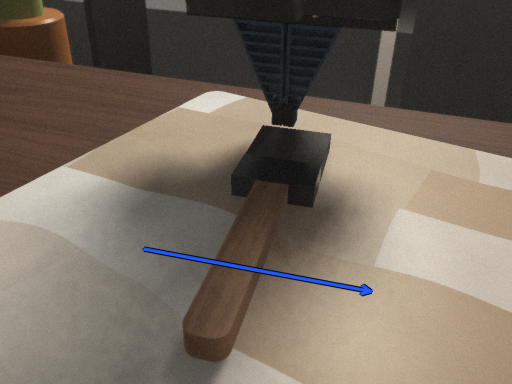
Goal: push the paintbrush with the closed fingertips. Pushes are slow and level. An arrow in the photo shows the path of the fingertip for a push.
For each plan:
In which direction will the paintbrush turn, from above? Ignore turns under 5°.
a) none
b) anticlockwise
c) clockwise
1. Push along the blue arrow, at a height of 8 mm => b
